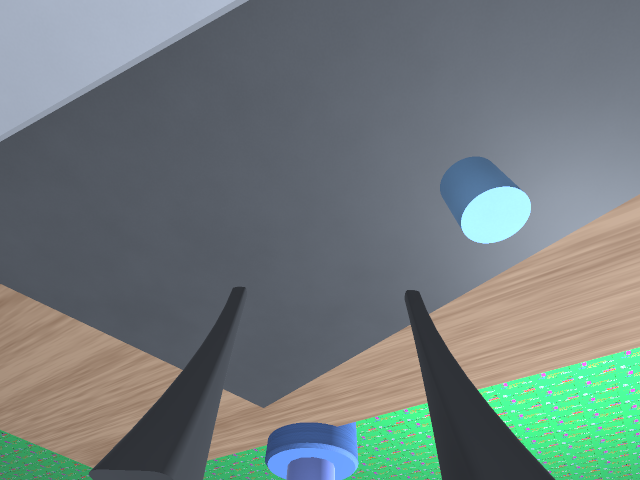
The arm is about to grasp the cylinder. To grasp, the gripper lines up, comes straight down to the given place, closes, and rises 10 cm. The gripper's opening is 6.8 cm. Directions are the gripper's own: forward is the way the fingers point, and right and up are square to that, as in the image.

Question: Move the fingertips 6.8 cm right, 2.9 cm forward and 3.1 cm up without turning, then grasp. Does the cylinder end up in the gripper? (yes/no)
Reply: yes
